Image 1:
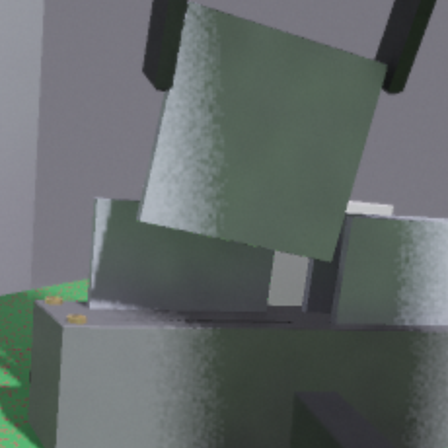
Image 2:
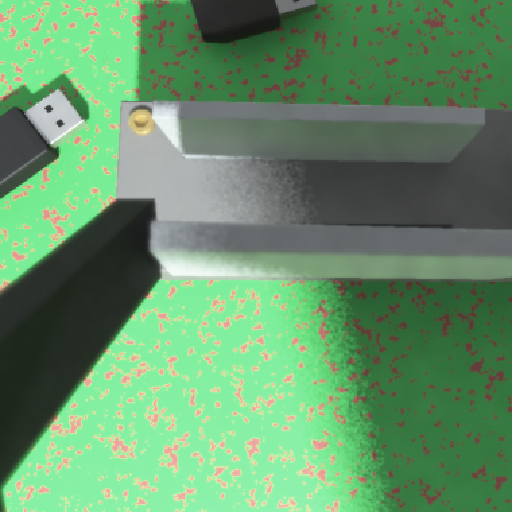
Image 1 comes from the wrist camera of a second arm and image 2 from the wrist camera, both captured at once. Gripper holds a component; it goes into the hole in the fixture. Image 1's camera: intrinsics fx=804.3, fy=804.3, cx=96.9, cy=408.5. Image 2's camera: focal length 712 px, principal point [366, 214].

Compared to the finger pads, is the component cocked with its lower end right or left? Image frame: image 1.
left

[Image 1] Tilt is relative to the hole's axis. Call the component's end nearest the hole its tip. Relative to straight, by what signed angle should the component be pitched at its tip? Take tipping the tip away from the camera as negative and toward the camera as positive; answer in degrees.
-3.4°

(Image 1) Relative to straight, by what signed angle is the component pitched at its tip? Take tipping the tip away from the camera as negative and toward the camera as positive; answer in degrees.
+3.4°

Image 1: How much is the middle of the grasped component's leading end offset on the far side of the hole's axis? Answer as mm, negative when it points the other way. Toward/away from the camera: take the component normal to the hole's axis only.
-7.8

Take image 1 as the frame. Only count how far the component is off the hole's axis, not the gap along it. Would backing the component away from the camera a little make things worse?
No

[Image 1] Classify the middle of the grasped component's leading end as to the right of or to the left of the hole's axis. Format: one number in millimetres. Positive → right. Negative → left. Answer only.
+7.9

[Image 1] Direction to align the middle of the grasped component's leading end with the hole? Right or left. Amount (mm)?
7.9 mm left

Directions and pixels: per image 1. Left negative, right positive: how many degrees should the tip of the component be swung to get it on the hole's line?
7.6°

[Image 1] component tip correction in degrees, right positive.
7.6

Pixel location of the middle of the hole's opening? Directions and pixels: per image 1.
[201, 320]

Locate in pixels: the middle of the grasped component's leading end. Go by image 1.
[237, 242]

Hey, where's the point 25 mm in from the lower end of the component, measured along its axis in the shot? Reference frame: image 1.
[259, 154]

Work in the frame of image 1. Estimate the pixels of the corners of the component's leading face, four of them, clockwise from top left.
[135, 220], [325, 261], [331, 262], [139, 221]

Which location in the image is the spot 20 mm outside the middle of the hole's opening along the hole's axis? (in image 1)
[208, 256]

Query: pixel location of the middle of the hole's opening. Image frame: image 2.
[318, 231]

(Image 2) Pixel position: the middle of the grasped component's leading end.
[338, 269]

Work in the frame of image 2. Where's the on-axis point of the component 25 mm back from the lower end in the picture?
[366, 260]

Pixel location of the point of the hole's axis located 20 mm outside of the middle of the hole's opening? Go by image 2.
[319, 219]

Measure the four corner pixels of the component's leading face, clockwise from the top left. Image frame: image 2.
[173, 257], [489, 263], [489, 279], [172, 275]

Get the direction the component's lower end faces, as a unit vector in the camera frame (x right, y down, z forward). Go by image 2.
[-0.22, 0.13, 0.97]

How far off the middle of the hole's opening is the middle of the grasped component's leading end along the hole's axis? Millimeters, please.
25.6 mm

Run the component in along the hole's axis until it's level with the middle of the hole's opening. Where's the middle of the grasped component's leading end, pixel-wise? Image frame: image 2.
[334, 275]

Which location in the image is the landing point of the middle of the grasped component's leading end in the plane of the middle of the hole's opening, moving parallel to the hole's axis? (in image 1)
[226, 328]

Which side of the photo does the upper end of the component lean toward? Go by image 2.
The right.

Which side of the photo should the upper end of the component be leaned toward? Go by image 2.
The left.
